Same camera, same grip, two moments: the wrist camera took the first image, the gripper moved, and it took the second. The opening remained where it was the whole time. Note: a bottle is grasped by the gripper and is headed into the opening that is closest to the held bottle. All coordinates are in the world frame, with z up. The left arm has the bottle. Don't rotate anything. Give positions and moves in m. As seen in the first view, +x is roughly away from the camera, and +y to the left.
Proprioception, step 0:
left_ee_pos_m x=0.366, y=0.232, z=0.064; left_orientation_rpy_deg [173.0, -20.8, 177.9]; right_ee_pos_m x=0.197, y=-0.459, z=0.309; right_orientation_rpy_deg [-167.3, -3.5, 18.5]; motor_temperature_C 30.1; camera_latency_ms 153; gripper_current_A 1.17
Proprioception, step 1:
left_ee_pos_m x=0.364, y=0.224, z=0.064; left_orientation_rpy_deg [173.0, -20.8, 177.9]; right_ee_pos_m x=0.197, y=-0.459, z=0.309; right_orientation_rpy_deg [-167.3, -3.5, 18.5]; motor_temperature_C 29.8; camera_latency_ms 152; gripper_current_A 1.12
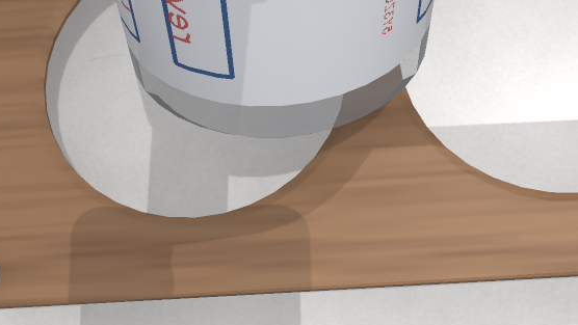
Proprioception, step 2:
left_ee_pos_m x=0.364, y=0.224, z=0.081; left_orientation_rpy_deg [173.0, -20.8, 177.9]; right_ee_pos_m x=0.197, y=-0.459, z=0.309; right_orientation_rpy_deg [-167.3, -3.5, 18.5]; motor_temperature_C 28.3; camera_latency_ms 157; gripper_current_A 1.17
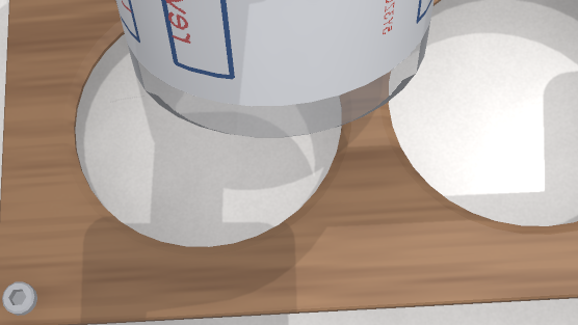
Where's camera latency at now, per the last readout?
157 ms
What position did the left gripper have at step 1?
x=0.364, y=0.224, z=0.064
